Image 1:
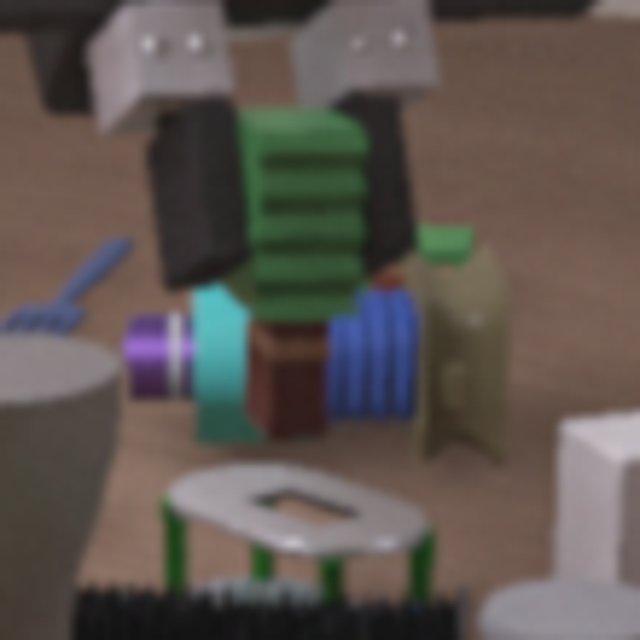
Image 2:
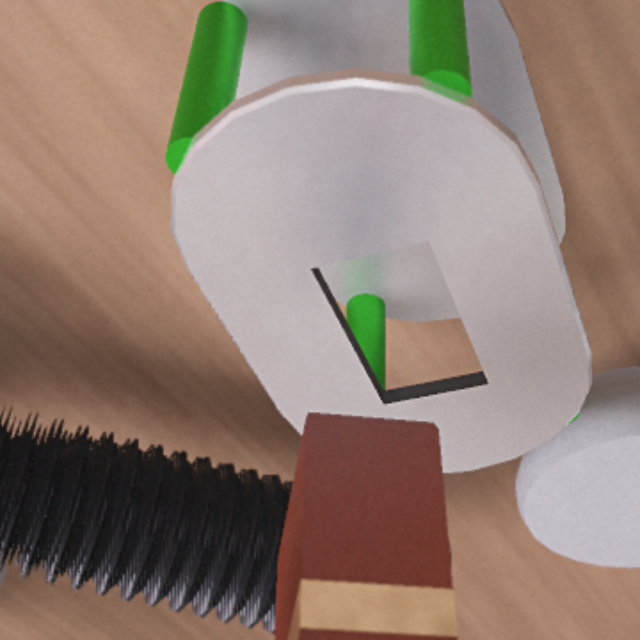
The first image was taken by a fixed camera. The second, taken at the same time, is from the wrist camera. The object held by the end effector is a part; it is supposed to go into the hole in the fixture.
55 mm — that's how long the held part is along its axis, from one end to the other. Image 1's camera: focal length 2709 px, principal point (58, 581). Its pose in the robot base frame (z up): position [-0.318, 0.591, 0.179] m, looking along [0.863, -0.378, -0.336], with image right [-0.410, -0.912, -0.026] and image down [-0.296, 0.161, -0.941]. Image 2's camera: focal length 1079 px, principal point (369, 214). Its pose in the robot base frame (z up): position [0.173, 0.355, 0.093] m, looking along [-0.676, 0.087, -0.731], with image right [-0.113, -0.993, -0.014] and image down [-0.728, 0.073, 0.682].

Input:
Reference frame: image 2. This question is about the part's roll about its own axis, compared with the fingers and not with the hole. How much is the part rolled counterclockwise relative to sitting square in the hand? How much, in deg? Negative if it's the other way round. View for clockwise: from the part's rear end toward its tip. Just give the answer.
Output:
-10
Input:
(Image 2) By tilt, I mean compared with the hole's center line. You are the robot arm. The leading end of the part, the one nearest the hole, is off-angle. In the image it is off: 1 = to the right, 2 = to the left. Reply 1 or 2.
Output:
2
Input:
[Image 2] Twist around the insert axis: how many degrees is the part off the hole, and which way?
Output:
28°, clockwise
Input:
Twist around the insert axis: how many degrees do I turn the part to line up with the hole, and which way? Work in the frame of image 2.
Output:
28°, counterclockwise
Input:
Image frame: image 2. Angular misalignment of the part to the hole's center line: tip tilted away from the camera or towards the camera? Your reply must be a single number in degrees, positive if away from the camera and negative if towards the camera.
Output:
1
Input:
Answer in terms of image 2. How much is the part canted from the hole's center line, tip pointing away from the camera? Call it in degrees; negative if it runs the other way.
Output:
1
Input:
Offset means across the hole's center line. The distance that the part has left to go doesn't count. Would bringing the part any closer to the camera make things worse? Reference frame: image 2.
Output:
No
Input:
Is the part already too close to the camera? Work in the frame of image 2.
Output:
No
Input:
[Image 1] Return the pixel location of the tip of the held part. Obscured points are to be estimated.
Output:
(284, 426)
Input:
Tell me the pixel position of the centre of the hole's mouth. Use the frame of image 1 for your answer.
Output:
(304, 507)
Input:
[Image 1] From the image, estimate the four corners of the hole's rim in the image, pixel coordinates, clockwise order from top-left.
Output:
(243, 500), (289, 488), (366, 514), (319, 527)
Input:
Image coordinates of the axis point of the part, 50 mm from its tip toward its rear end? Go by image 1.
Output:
(292, 147)
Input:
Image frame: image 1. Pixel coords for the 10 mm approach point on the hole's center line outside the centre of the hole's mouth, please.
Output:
(304, 455)
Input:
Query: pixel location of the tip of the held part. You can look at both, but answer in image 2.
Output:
(353, 487)
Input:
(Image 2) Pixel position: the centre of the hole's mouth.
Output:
(404, 329)
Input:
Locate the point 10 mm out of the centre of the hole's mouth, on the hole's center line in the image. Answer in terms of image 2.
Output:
(405, 415)
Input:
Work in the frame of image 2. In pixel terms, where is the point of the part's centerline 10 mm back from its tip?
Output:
(354, 596)
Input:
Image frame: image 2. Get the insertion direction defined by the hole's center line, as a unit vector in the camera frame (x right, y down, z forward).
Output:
[0.01, -0.68, 0.73]
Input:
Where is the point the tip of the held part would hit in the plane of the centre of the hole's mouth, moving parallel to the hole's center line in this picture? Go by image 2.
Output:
(357, 341)
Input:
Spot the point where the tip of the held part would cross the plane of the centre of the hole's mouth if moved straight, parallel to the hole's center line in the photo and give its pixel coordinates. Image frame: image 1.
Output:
(284, 513)
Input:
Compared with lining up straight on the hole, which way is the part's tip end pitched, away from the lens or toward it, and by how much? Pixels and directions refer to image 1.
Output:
Toward the lens, 2°
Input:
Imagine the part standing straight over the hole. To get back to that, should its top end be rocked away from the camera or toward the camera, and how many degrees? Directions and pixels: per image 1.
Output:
Toward the camera, 2 degrees.
